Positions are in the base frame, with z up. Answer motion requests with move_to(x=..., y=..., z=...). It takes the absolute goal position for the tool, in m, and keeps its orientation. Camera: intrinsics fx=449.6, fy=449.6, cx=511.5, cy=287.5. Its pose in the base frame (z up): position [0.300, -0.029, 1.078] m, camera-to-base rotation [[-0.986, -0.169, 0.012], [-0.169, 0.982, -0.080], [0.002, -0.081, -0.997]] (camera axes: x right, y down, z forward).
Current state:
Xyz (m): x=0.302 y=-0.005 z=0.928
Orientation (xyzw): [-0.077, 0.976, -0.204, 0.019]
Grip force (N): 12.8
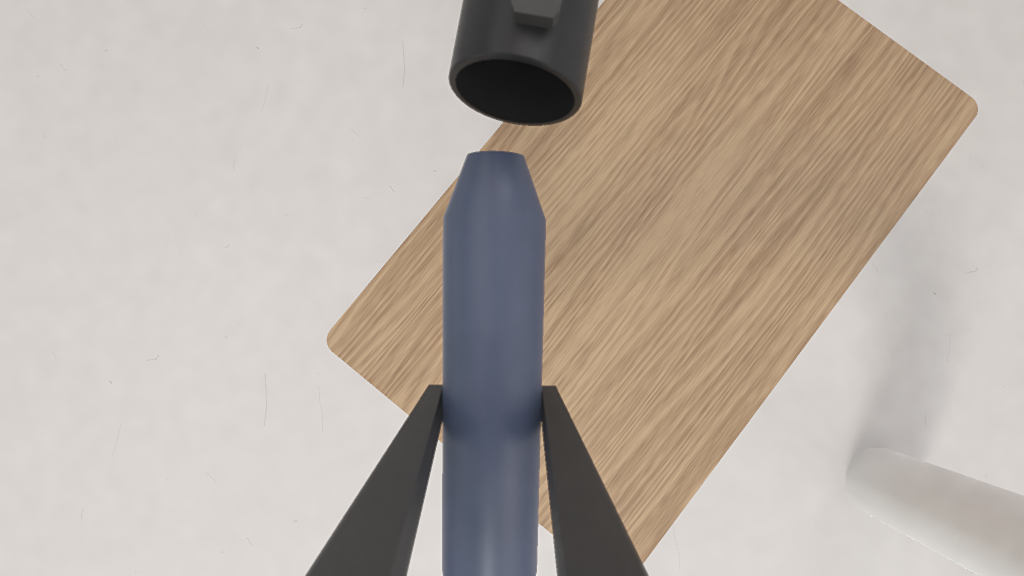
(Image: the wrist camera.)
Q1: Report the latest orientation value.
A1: [-0.077, 0.976, -0.204, 0.019]
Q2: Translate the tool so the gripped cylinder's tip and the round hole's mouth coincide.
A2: move_to(x=0.298, y=-0.016, z=0.946)
